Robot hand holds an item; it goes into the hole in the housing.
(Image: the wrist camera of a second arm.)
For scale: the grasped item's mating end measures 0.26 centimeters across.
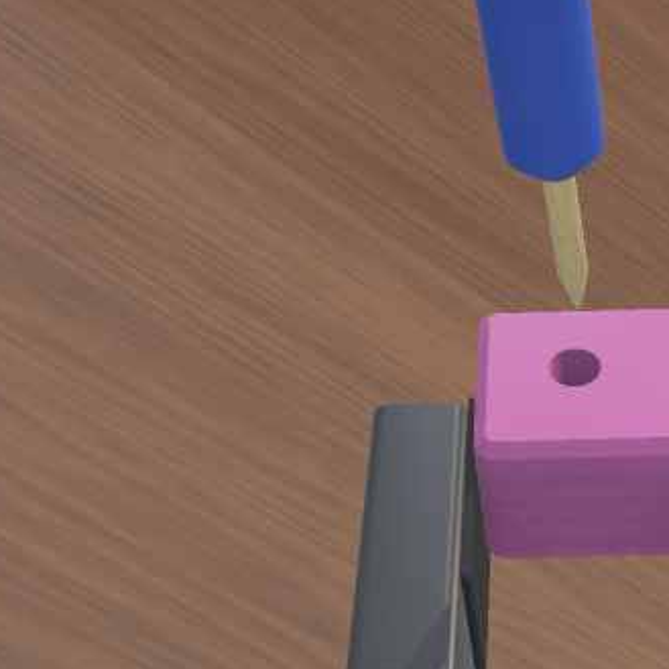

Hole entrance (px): [574, 367]
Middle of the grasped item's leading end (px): [578, 307]
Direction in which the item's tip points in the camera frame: [0.11, 0.64, 0.76]
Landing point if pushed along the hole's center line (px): [581, 381]
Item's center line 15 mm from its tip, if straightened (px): [573, 166]
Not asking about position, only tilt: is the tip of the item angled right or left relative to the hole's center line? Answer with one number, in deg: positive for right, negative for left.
5
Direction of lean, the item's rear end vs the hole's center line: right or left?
Left
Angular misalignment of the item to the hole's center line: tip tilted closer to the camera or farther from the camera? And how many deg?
3° closer
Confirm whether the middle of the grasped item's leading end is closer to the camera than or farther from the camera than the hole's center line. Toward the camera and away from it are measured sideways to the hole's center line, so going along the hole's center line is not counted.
Closer
